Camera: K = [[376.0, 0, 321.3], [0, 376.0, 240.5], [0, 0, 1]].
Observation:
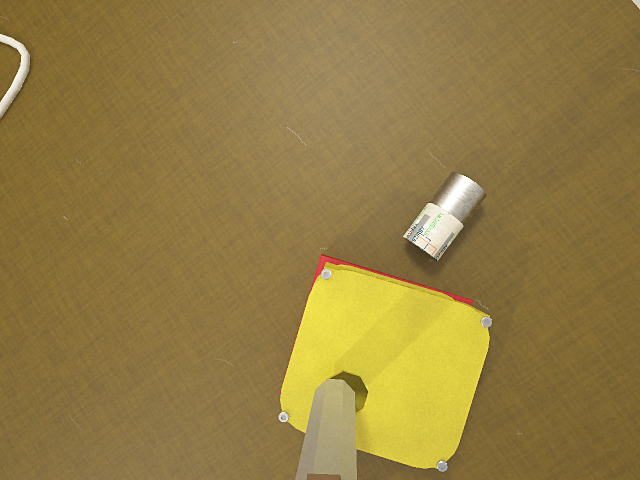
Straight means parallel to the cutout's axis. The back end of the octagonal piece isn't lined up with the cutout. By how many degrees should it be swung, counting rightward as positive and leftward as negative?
+3°

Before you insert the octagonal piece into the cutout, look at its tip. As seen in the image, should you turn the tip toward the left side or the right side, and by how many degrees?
The left side, 3 degrees

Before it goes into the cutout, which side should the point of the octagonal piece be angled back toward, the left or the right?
It should be angled back toward the left.

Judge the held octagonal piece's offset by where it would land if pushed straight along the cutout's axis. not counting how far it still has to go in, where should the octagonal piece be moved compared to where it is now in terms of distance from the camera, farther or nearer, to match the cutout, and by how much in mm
farther, 3 mm

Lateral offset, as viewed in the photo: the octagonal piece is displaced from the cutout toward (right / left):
Left

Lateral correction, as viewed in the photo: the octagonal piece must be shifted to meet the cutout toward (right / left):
Right

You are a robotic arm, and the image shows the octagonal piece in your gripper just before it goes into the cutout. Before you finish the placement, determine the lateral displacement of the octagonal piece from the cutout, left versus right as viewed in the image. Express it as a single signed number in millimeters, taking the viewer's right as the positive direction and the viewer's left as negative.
-6 mm
